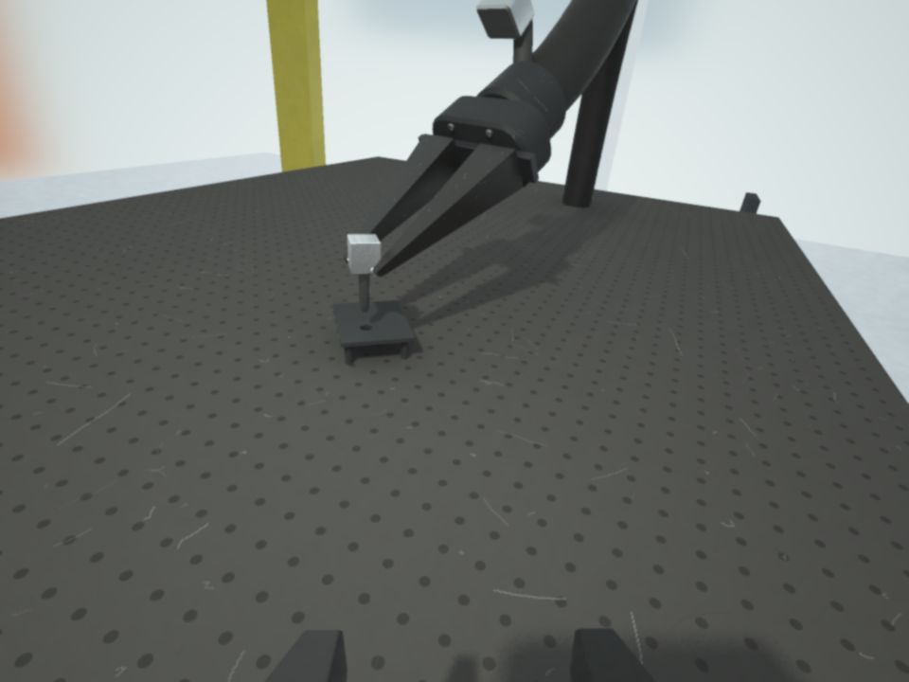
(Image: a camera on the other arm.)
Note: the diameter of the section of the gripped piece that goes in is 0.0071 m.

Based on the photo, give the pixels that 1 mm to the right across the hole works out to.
1.5
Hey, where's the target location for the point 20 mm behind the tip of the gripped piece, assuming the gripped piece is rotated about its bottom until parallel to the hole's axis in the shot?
(364, 282)
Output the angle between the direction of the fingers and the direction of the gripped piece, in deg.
59.2
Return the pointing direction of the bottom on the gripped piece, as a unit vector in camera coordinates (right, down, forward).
[-0.08, 0.88, 0.47]
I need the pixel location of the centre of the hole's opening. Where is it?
(365, 327)
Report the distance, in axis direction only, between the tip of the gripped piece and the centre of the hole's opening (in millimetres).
12
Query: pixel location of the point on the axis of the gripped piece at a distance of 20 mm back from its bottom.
(364, 282)
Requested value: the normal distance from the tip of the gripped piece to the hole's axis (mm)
1
